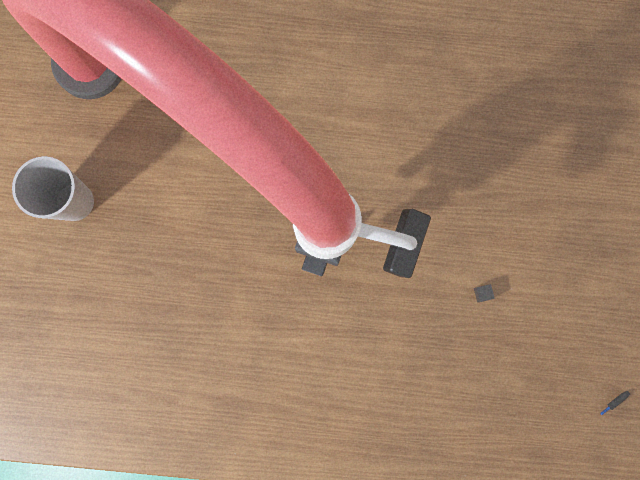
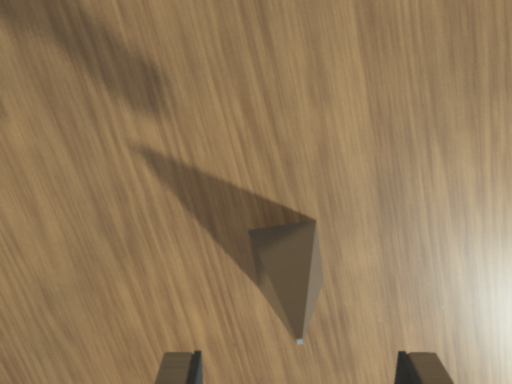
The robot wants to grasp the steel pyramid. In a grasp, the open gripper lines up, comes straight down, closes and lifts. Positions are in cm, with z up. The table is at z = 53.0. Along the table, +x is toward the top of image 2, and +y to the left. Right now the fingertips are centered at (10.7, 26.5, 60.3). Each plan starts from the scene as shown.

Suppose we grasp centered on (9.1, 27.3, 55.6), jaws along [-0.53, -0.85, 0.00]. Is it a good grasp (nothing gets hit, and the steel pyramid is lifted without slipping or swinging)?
No

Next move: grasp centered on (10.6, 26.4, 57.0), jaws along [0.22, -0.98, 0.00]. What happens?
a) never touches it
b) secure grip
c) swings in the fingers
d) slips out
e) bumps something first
b

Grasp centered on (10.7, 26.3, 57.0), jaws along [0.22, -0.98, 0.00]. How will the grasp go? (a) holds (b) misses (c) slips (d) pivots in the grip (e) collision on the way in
a

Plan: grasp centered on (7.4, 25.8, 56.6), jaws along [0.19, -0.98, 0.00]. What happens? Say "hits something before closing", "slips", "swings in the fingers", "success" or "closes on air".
closes on air

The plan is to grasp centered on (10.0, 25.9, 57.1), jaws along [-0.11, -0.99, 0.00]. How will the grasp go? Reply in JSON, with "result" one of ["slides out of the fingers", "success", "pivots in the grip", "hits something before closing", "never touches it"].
{"result": "success"}

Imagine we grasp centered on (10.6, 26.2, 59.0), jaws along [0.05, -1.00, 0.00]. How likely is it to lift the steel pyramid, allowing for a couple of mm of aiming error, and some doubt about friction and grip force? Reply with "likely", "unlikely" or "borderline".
unlikely

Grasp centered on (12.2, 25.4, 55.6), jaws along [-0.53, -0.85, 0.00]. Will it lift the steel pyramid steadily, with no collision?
No

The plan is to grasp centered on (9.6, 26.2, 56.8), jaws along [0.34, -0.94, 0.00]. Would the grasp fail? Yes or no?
No
